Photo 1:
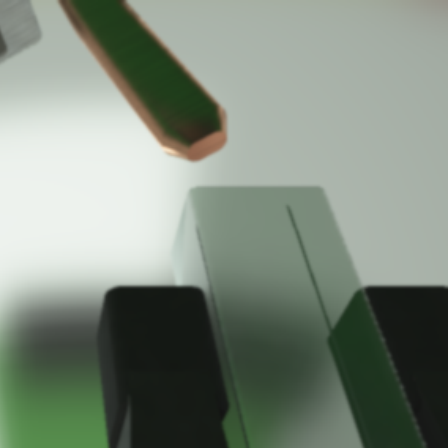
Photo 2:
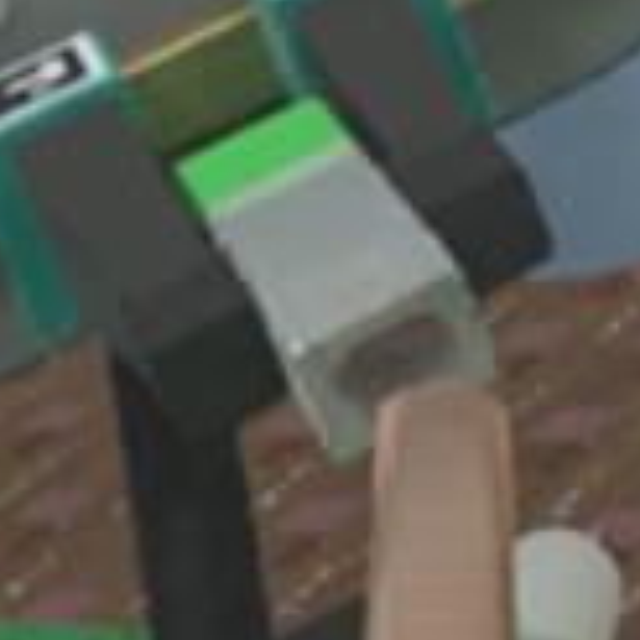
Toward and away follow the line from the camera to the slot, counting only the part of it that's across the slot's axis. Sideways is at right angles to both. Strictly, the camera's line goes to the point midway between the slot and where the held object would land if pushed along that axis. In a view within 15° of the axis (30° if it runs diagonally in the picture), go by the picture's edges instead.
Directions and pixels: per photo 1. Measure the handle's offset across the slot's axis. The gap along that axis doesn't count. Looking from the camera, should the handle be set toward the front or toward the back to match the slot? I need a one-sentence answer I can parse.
It should be set toward the front.
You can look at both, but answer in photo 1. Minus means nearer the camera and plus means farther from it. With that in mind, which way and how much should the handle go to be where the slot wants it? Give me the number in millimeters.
-3.8 mm
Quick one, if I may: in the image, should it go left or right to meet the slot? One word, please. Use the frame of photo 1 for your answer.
right
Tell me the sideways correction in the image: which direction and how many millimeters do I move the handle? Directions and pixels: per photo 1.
Right, 1.7 mm
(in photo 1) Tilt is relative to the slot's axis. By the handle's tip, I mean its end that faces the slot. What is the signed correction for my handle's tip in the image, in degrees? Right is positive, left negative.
-15.5°
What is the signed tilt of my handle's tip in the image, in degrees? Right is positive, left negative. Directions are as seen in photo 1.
15.5°
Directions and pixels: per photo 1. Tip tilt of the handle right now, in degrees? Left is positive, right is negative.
-15.5°
